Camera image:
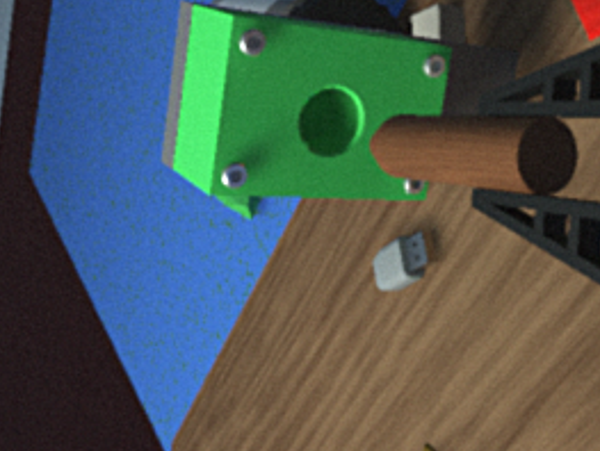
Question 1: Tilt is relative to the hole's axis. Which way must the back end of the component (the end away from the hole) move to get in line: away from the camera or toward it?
Away from the camera
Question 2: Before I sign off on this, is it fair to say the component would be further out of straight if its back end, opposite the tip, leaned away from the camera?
No
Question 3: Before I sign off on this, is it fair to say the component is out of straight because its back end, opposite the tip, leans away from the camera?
No
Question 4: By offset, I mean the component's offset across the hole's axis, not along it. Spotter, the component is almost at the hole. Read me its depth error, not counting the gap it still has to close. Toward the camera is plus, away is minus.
+1.1 mm
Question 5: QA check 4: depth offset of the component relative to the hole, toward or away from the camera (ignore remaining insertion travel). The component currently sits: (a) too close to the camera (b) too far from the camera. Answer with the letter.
a
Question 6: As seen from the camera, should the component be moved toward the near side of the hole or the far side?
far
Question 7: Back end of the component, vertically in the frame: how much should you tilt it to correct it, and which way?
10°, down
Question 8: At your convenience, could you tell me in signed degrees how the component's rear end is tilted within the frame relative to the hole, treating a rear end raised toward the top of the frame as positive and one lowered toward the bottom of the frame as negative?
+10°
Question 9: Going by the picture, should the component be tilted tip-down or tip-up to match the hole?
tip-up
